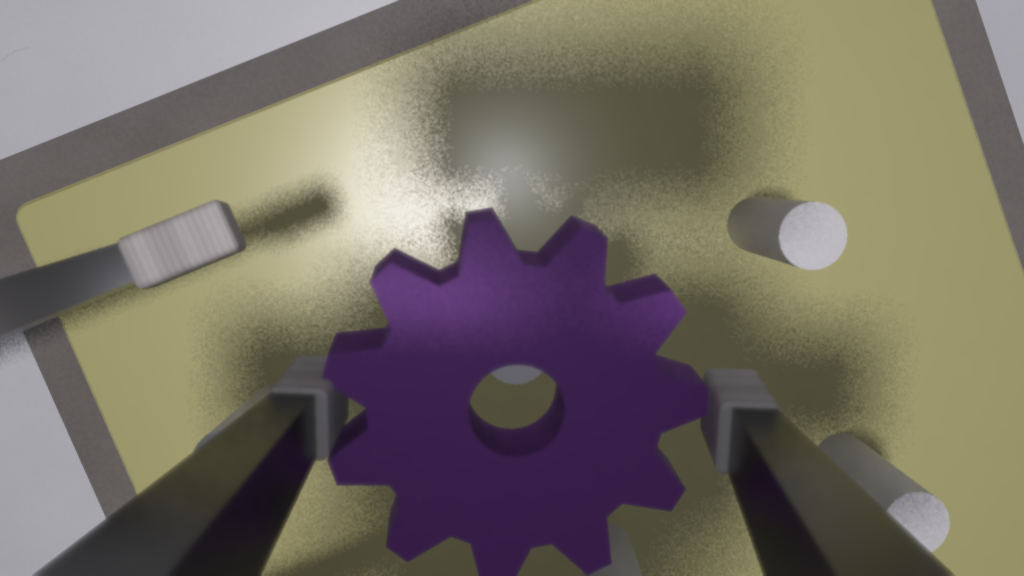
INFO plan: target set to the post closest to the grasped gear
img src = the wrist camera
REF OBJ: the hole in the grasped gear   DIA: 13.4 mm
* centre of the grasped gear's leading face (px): (511, 386)
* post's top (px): (516, 351)
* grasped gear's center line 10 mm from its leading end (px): (516, 407)
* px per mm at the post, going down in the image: 5.5
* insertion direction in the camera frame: [-0.01, -0.11, 0.99]
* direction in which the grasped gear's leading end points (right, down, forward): [-0.07, -0.21, 0.98]
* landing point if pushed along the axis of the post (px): (510, 351)
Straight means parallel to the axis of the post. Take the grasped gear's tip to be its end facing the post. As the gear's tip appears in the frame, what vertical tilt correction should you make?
Tip tilted down
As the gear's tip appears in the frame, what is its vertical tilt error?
Tip tilted up
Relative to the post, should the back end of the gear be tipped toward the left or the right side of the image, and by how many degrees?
Toward the left side, 3.5 degrees
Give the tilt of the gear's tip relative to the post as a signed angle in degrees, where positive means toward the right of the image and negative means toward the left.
-3.5°
